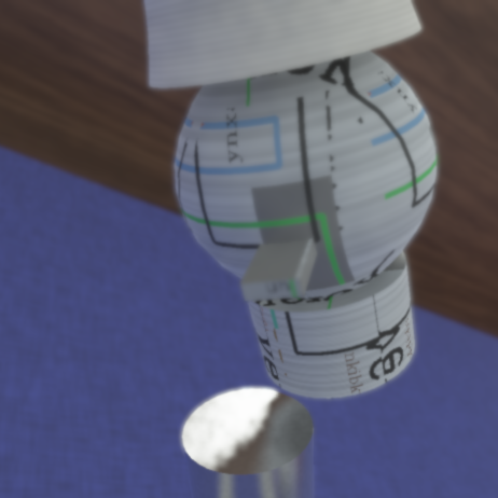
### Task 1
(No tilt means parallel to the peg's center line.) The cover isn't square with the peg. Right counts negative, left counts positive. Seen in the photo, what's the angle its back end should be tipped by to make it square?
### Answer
-10°

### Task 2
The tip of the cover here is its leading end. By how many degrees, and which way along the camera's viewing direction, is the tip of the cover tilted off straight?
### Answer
2° away from the camera

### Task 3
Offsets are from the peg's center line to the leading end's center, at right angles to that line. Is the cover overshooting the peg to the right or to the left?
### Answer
right

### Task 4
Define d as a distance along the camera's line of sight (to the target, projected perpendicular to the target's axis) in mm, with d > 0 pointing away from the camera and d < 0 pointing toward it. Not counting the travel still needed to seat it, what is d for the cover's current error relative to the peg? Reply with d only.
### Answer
8.0
